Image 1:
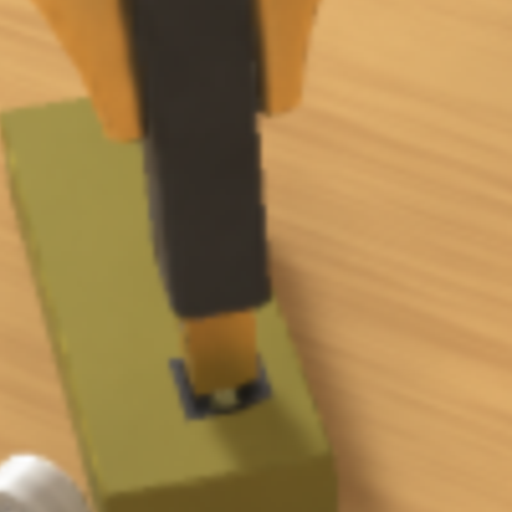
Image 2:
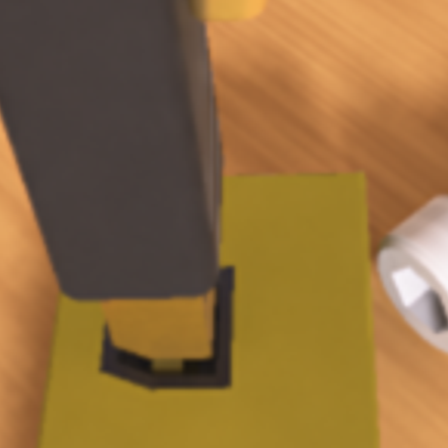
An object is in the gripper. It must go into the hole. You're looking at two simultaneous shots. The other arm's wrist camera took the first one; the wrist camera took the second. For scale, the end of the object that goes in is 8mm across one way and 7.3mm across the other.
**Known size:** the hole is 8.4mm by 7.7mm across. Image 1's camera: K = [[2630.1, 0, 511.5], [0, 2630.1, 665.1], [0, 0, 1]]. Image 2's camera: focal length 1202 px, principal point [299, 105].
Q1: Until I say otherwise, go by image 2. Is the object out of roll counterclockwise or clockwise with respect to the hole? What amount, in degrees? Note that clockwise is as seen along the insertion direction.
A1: 0°
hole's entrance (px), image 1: [222, 382]
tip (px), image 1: [220, 368]
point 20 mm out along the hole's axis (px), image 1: [208, 233]
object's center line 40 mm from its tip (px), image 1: [191, 49]
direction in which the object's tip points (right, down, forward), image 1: [-0.01, 0.69, 0.72]
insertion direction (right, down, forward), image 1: [-0.01, 0.69, 0.72]
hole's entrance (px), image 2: [168, 326]
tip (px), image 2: [165, 312]
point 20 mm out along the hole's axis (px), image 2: [133, 167]
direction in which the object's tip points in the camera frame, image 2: [0.03, 0.65, 0.76]
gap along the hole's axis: 0.002 m
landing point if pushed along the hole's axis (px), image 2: [168, 326]
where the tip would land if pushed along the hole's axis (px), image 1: [222, 382]
